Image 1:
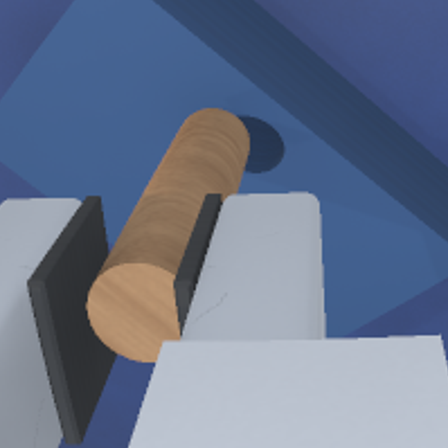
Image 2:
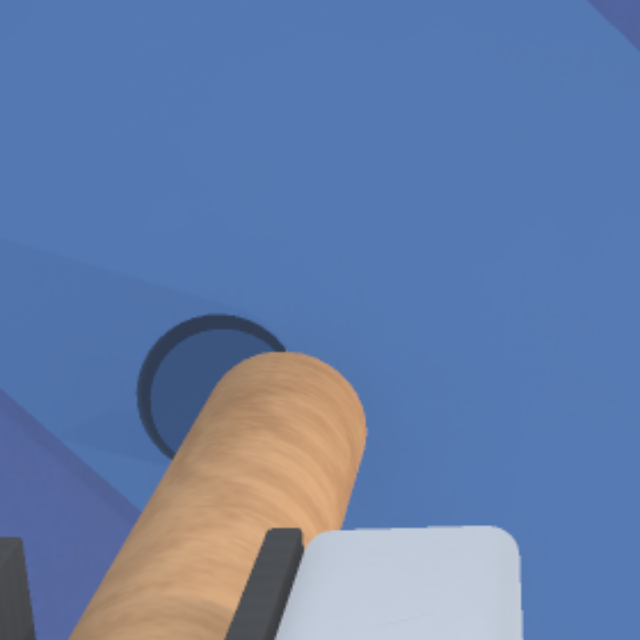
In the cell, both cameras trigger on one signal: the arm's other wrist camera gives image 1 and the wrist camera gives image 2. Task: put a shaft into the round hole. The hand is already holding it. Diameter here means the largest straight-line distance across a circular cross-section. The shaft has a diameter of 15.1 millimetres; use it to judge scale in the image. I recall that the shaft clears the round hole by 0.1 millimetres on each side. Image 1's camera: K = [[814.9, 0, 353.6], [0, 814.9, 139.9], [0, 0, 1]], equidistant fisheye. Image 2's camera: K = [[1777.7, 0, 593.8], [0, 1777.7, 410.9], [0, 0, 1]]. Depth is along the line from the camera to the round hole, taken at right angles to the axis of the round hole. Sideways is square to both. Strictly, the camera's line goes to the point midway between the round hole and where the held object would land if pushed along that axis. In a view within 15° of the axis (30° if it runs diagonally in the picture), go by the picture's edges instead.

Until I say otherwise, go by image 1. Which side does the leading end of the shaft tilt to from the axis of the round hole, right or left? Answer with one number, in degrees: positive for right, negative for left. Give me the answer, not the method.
-1
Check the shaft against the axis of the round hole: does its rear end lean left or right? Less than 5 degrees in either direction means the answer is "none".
none
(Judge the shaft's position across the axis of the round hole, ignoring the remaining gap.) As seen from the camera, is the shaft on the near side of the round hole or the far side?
near
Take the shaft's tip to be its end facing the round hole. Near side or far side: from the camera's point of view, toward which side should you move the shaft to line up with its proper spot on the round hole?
Far side
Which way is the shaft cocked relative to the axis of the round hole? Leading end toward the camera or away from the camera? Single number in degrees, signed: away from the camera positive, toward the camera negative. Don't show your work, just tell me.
22
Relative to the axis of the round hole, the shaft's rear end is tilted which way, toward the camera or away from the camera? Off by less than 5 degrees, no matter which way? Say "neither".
toward
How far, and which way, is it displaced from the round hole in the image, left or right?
7.0 mm left
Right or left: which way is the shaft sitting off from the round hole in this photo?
left
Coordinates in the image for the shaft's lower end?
(213, 143)
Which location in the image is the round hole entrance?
(249, 145)
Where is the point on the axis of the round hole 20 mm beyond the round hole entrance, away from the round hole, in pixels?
(224, 208)
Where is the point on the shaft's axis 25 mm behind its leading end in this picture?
(194, 188)
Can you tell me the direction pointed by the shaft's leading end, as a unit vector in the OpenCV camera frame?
[-0.02, -0.32, 0.95]
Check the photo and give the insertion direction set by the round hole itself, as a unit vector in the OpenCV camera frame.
[0.14, -0.61, 0.78]
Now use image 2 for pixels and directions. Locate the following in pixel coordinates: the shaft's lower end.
(285, 428)
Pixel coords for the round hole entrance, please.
(219, 394)
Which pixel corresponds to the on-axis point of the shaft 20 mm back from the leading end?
(252, 507)
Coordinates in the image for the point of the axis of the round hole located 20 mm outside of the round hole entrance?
(213, 387)
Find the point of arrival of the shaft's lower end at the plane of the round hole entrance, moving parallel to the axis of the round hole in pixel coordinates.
(285, 428)
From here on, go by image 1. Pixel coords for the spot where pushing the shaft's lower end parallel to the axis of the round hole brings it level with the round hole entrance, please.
(219, 129)
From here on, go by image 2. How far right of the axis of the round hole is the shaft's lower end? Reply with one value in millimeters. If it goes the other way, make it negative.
6.2
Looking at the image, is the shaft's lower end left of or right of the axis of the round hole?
right
